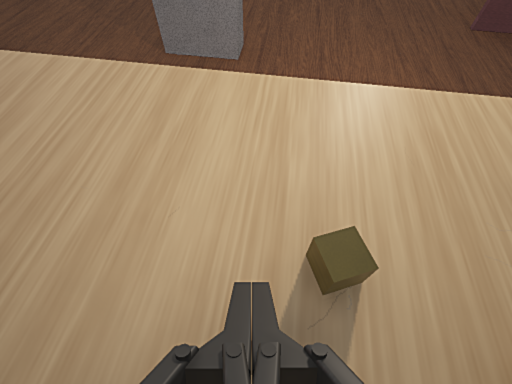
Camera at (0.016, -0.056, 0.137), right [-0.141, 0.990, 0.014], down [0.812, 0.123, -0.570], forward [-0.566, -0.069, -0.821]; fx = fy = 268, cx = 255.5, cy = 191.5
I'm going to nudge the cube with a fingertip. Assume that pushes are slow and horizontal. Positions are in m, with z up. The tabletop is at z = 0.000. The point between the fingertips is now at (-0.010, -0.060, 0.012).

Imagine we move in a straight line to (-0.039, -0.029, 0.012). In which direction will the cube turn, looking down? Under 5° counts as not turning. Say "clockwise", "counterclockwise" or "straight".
clockwise

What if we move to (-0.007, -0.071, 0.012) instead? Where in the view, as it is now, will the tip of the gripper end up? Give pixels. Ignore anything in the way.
(225, 308)

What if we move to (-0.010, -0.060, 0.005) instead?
(251, 307)
